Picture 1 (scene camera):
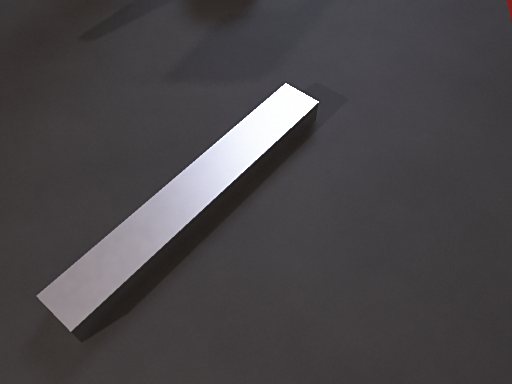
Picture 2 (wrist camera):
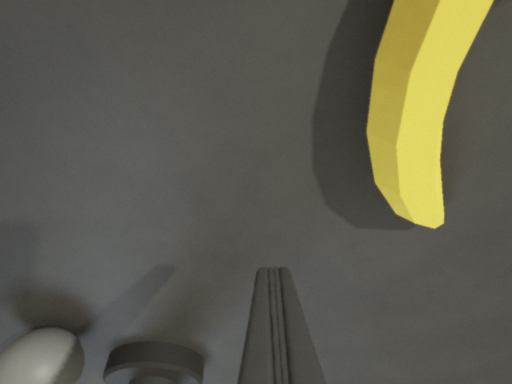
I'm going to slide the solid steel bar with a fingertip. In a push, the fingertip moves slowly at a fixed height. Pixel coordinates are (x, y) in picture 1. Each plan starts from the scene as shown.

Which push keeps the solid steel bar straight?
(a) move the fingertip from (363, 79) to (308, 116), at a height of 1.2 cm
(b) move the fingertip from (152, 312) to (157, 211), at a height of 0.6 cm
(a)

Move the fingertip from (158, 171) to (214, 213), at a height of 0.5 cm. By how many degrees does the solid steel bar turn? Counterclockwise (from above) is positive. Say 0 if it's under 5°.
15

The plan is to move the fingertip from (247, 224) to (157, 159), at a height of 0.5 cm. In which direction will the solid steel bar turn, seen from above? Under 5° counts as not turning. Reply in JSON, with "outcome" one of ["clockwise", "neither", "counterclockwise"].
{"outcome": "counterclockwise"}

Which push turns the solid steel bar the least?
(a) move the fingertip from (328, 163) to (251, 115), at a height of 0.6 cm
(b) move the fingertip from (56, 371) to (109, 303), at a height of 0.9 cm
(b)

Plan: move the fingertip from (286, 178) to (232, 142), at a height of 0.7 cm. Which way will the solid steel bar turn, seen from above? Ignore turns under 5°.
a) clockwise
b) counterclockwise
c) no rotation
b

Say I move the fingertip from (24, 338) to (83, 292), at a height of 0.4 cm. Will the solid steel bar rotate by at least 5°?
No.
